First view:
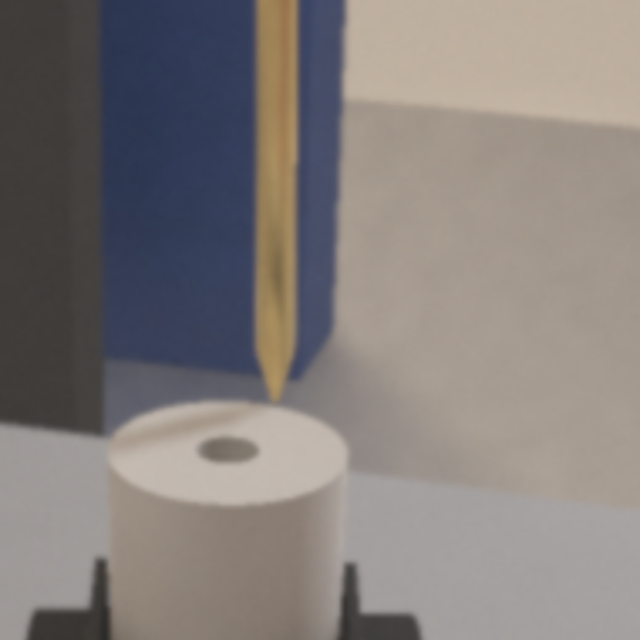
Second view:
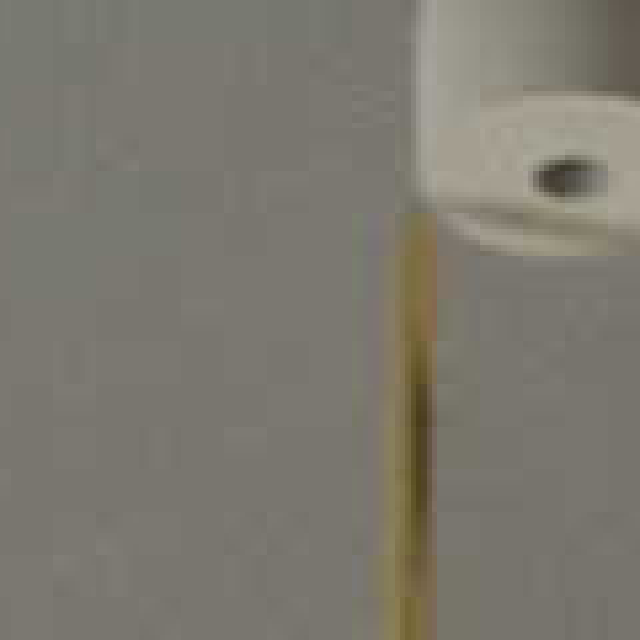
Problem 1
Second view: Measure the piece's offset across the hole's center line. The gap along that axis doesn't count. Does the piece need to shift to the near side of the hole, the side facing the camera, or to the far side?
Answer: near
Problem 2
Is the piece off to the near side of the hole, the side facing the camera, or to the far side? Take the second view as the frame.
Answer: far
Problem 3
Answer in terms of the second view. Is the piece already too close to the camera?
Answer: No
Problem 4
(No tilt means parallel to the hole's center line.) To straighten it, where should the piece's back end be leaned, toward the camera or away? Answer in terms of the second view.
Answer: It should be leaned toward the camera.
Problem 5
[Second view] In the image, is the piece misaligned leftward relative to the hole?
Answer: Yes
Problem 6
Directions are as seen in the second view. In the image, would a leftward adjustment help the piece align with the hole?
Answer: No
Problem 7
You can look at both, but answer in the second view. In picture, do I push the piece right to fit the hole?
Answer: Yes
